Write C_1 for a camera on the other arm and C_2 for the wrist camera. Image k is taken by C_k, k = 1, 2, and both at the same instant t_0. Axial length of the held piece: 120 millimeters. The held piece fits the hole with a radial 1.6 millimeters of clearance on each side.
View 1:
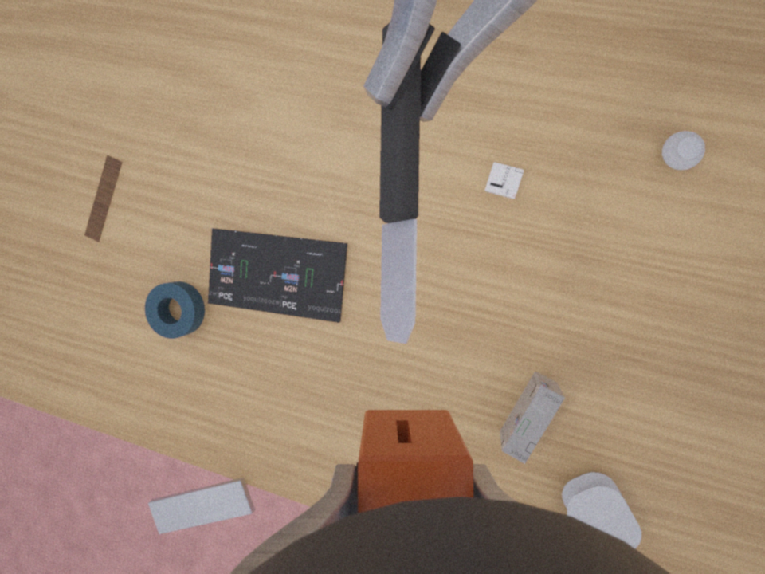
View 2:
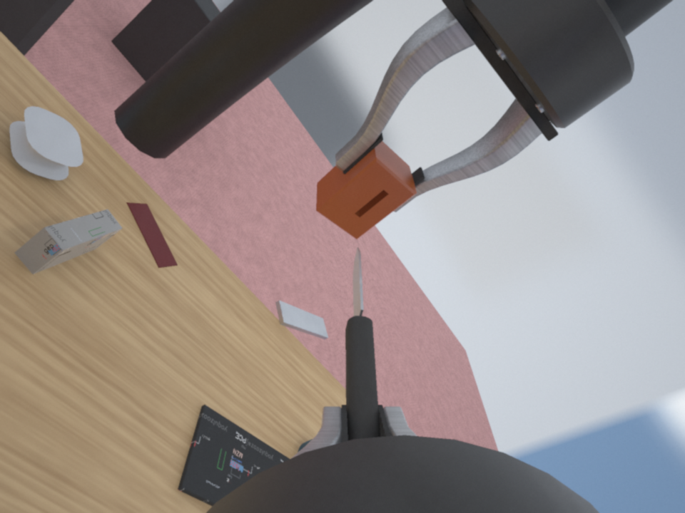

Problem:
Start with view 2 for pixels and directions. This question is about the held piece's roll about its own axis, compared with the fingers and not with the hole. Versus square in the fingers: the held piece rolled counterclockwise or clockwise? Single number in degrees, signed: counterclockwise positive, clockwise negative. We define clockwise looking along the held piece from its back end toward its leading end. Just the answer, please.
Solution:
-7
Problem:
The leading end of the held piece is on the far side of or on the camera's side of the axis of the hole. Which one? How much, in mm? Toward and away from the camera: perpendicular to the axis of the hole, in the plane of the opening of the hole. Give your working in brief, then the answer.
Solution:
View 2: leading end at [356, 254], hole at [371, 204]
View 1: leading end at [396, 341], hole at [403, 430]
Let g be the gap along the axis, d the offset away from view 2's camera, and s the offset to the right in view 2
s ≈ -11.0 mm
In view 2 it looks 25.8 mm out along the axis: 0.61 g + 0.79 d + 0.03 s = 25.8
In view 1 it looks 31.5 mm out along the axis: 0.95 g + 0.2 d - 0.26 s = 31.5
Solving: g = 27.7 mm, d = 11.7 mm
Answer: far side, 11.7 mm
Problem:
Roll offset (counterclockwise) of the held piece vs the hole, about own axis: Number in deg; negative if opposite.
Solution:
36
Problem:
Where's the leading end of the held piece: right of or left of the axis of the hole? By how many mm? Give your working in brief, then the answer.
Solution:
Leading end at [356, 254], hole at [371, 204]
Gap along the axis ≈ 27.9 mm
Pushed straight in, it lands at [353, 221]
Its miss has a component of 19.1 px left
Scale that way ≈ 1.73 px/mm
Offset = 19.1 / 1.73 = 11.0 mm
Answer: left, 11.0 mm
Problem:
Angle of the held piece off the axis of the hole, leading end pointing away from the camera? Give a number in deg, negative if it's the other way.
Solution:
0
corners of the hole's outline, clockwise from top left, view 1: [396, 420], [408, 420], [411, 443], [398, 443]
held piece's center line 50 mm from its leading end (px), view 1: [398, 208]
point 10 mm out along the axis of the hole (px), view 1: [403, 401]
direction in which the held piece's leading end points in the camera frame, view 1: [-0.02, 1.00, -0.01]
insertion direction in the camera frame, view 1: [0.00, 1.00, 0.01]
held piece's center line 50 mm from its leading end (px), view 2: [359, 332]
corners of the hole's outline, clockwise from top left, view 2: [354, 213], [383, 189], [388, 194], [359, 217]
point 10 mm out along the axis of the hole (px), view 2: [372, 215]
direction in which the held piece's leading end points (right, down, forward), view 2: [0.00, -0.70, 0.72]
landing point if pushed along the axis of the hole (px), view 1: [396, 416]
